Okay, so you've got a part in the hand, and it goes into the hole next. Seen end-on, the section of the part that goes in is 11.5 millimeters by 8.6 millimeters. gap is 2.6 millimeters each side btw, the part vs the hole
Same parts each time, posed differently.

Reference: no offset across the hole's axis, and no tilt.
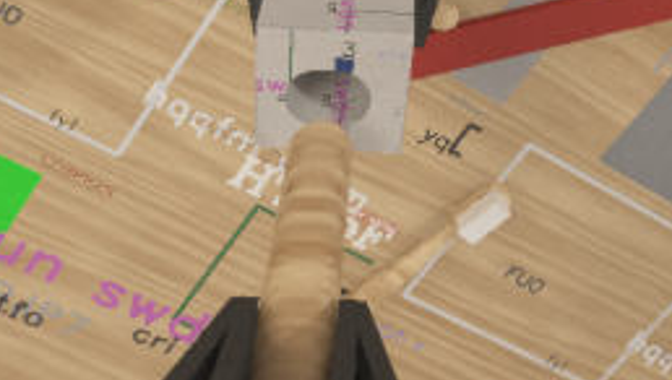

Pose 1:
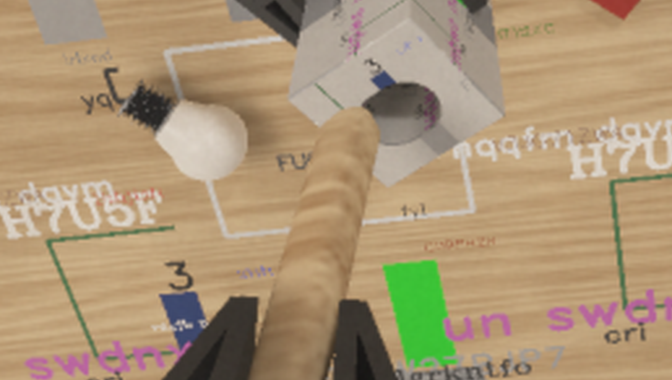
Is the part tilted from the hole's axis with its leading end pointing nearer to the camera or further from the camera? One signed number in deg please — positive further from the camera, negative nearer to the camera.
-5
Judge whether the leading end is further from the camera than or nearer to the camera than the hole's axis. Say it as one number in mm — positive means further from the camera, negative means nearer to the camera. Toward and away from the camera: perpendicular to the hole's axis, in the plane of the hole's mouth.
-2.8
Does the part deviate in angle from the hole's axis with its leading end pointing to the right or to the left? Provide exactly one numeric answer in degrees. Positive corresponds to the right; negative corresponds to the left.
+7
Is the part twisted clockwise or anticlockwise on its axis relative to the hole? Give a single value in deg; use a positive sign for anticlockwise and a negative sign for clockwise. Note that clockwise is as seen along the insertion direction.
-14
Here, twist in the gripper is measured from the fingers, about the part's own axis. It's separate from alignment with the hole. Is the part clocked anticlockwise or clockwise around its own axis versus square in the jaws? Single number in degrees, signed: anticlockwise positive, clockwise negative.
+31
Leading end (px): [353, 117]
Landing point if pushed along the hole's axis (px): [355, 101]
